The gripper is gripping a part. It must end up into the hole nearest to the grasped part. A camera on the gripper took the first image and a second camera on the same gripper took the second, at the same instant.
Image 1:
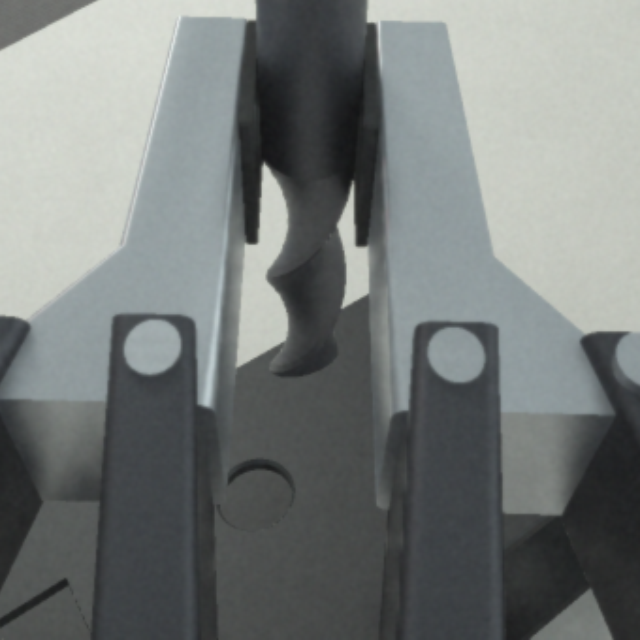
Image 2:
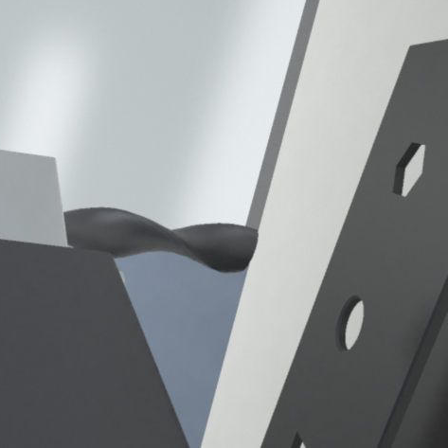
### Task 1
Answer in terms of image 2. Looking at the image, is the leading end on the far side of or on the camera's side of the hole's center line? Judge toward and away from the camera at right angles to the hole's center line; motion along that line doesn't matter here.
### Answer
camera's side
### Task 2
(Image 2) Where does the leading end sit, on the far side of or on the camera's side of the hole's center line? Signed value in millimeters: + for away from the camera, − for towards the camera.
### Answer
-6
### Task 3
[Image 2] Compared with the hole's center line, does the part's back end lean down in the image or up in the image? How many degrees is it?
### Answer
down, 9°
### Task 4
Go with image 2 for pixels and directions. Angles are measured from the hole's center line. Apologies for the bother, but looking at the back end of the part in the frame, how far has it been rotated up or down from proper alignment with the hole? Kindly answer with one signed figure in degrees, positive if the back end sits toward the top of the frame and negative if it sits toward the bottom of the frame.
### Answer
-9°
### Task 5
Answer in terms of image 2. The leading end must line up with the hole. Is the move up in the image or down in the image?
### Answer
down
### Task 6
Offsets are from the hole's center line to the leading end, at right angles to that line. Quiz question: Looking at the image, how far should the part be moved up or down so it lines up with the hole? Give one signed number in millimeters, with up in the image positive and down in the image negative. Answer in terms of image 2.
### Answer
-9 mm
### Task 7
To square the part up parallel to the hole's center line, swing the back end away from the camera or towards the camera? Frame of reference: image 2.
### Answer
away
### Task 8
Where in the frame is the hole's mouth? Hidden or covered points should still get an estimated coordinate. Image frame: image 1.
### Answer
(255, 493)
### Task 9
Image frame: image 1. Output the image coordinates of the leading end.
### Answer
(304, 359)
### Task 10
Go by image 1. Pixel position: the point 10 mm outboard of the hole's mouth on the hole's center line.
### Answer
(247, 451)
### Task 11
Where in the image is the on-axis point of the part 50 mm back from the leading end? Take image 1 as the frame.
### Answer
(308, 175)
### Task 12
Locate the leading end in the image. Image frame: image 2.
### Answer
(248, 250)
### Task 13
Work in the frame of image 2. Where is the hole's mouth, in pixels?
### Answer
(348, 323)
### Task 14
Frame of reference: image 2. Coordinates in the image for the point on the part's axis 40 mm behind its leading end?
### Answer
(78, 229)
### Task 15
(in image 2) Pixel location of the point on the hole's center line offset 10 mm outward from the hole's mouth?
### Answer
(303, 309)
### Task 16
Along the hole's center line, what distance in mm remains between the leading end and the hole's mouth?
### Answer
27 mm
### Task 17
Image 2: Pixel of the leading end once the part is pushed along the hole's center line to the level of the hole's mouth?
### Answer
(371, 286)
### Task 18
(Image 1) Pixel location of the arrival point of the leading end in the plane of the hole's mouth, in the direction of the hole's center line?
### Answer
(320, 476)
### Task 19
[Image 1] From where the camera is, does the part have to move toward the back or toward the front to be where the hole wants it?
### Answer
front
